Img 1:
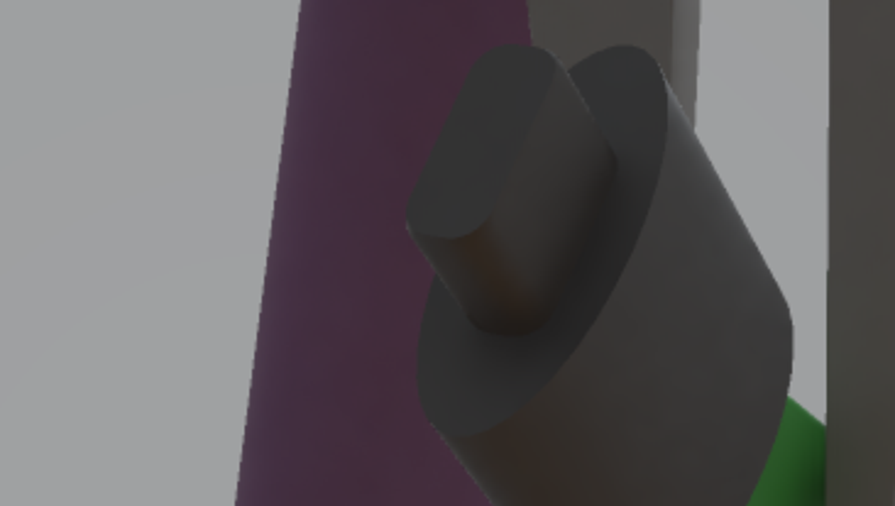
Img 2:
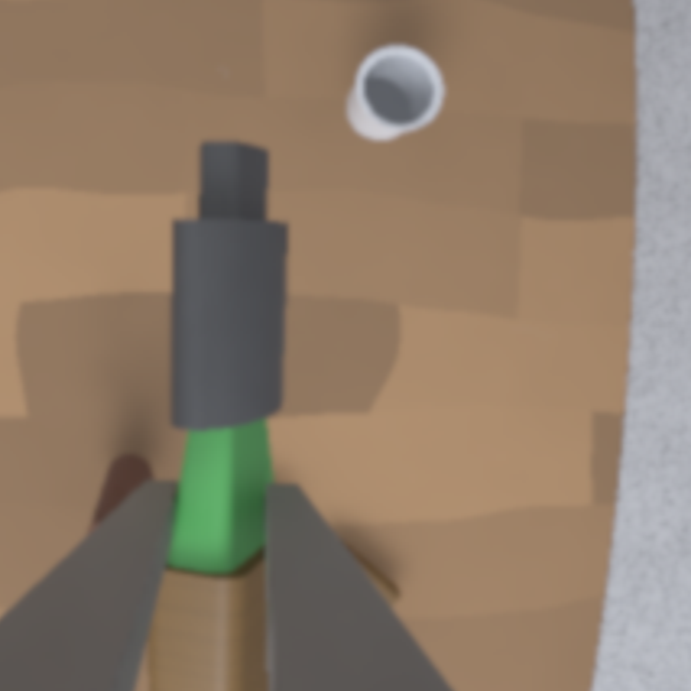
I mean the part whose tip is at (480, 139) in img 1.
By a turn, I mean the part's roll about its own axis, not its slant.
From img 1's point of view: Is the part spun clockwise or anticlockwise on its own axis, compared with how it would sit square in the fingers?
clockwise
